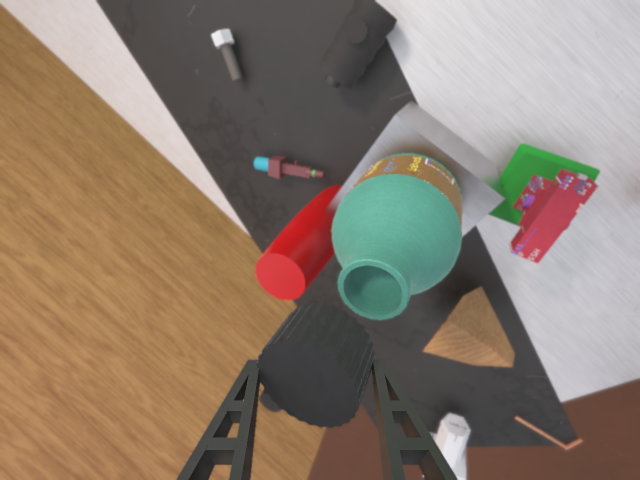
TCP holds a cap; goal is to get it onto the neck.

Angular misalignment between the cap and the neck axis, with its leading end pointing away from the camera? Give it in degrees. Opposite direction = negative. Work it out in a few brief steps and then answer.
If it were straight, the cap would be seen about 48° from end-on
It's seen about 46° from end-on
Its rear end leans 48 - 46 = 2° toward the camera, so its leading end points away from the camera
So: 2
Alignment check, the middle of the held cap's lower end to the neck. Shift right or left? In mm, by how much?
right, 7.6 mm
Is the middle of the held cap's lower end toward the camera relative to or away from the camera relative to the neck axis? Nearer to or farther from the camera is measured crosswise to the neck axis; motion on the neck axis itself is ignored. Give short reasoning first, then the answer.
Leading end at x=327, y=343, neck at x=371, y=291
Gap along the axis ≈ 25.8 mm
Pushed straight on, it lands at x=347, y=301
Its miss has a component of 19.6 px away from the camera
Scale that way ≈ 1.87 px/mm
Offset = 19.6 / 1.87 = 10.5 mm
So: away
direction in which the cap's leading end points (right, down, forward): [0.38, -0.39, 0.84]
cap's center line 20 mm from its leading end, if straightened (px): x=306, y=388
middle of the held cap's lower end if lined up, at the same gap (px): x=355, y=334
